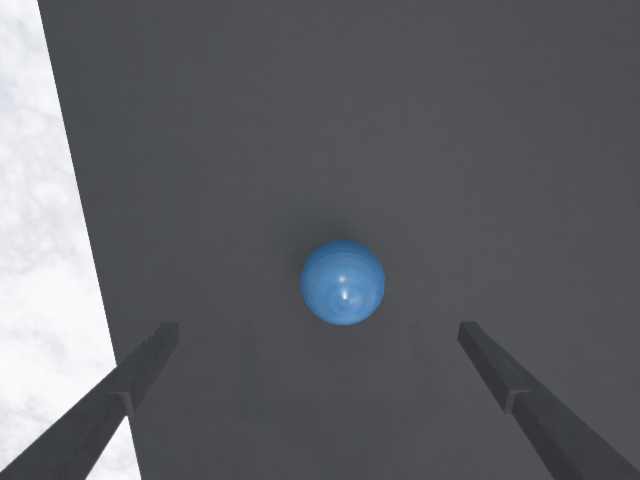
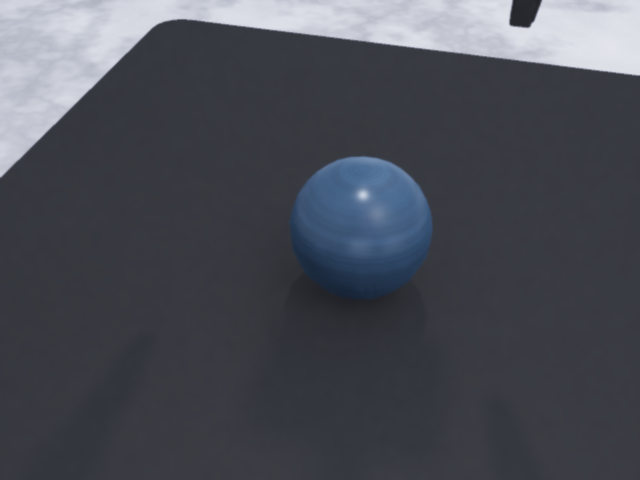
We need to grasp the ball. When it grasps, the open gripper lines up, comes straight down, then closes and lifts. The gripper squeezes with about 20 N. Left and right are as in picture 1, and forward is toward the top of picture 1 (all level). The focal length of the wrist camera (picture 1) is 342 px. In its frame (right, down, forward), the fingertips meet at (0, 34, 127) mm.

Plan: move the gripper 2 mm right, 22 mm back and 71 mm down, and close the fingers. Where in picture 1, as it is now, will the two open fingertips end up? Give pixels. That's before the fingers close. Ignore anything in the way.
(234, 293) and (409, 292)

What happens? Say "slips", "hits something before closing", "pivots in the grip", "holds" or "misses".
holds

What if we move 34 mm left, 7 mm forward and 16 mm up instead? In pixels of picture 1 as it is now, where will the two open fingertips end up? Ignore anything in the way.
(50, 344) and (374, 343)

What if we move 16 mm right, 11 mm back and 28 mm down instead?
(241, 317) and (466, 316)

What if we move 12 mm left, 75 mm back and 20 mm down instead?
(191, 437) and (398, 436)

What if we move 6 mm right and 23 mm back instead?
(202, 382) and (465, 381)

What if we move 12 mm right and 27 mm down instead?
(229, 296) and (461, 296)

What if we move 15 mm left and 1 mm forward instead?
(140, 330) and (419, 329)

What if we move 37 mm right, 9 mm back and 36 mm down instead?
(288, 304) and (503, 303)

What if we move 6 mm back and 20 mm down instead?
(199, 318) and (438, 317)
